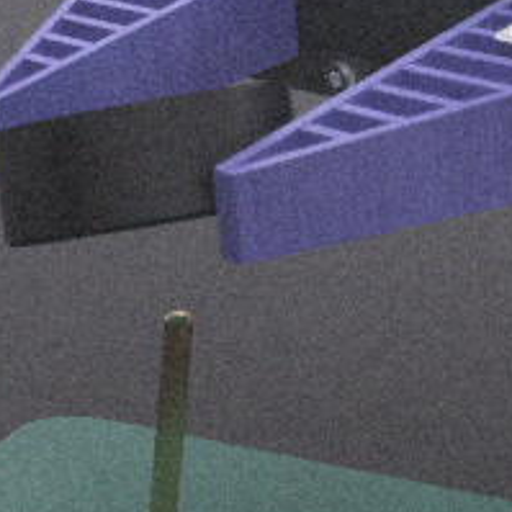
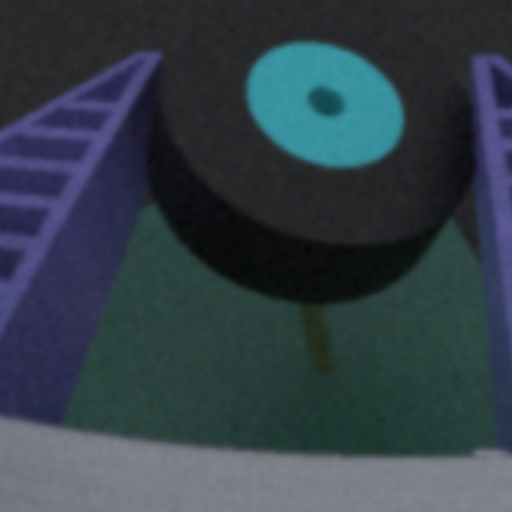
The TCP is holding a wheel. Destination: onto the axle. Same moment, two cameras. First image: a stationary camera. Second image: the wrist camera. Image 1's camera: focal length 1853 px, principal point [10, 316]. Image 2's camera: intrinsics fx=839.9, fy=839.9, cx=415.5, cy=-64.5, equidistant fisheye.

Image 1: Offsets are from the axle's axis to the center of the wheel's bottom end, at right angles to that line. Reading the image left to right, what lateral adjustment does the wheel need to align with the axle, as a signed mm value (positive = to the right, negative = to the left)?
+4.1 mm
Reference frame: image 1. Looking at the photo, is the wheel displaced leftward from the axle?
Yes
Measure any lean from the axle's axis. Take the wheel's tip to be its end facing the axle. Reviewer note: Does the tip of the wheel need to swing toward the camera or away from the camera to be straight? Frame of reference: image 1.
The tip needs to swing 14° away from the camera.
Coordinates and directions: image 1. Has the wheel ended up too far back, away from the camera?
No
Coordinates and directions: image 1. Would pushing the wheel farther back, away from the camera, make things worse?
No
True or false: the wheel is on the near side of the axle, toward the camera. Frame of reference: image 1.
True
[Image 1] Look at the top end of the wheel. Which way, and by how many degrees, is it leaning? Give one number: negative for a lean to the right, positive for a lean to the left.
+14°
